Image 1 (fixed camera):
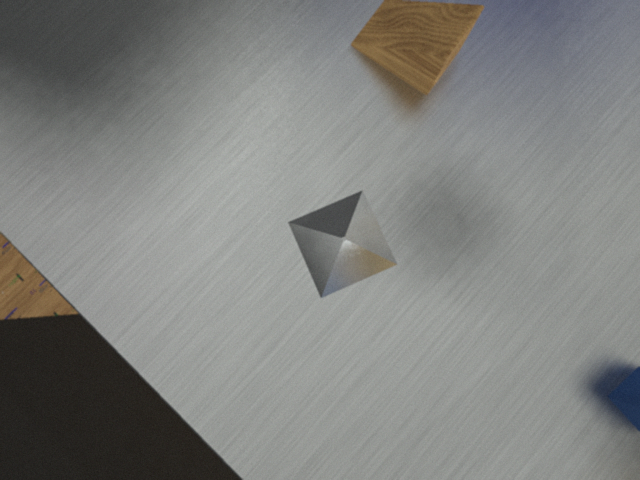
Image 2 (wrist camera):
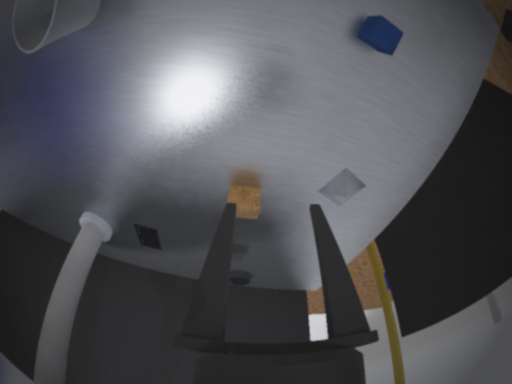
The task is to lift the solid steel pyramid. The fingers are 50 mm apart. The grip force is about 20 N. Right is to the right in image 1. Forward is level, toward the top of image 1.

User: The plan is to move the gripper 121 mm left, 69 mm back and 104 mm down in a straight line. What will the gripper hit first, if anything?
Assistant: Nothing
